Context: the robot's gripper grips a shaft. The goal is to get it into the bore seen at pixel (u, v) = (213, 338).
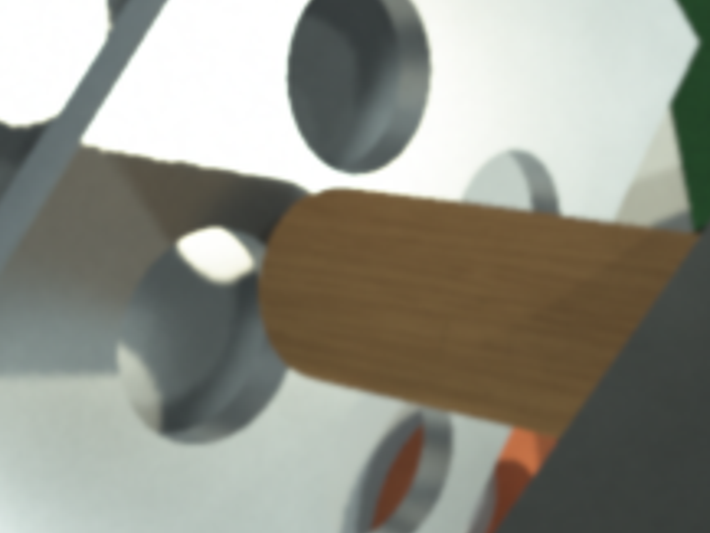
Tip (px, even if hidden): (326, 281)
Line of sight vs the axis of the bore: 42°
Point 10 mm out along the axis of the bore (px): (273, 356)
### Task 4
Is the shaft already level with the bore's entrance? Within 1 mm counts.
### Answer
No
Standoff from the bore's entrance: 4.6 mm
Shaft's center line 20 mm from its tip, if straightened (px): (449, 312)
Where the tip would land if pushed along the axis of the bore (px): (299, 275)
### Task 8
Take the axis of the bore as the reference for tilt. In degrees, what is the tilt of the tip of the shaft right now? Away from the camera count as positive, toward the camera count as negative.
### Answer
+2°
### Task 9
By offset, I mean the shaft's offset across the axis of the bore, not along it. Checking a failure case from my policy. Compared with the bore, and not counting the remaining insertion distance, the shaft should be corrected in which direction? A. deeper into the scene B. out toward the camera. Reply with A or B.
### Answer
B
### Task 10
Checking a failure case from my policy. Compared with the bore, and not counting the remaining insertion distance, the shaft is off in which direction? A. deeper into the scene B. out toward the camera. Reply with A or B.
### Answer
A
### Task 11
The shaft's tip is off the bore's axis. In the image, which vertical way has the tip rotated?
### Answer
Down
